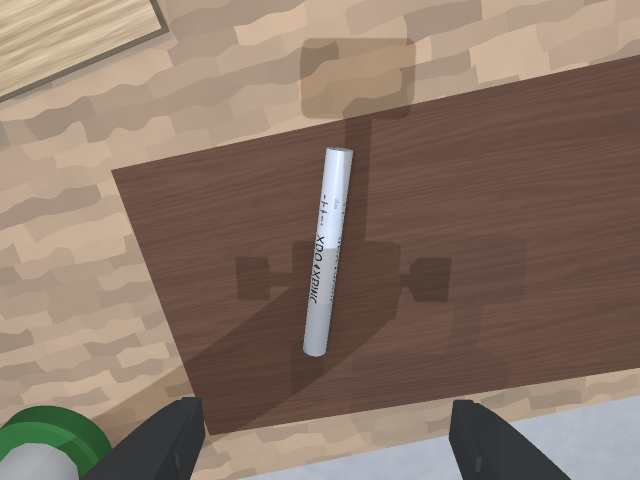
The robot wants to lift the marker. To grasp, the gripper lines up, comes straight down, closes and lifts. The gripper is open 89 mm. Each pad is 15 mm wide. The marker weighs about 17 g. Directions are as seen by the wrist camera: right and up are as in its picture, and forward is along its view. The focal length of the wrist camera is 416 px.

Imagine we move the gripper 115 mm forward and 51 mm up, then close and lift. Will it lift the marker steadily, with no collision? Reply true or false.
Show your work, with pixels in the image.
Open fingertips: (253, 260) and (392, 261)
Their height above the table: 14 mm
Way in: clear.
The fingers overlap it by 2 mm from their tips.
They meet a corner or a slope.
That's too steep for friction to hold.
Answer: false

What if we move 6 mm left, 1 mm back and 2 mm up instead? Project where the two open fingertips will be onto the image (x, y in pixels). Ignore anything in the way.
(185, 413) and (434, 416)

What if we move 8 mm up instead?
(203, 395) and (450, 398)

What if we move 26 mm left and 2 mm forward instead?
(135, 414) and (378, 417)

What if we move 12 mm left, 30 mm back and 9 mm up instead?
(135, 428) and (442, 431)

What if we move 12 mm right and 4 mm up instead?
(236, 405) and (483, 407)

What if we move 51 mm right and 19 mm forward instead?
(342, 396) and (561, 399)

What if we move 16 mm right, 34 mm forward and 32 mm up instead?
(262, 312) and (463, 313)
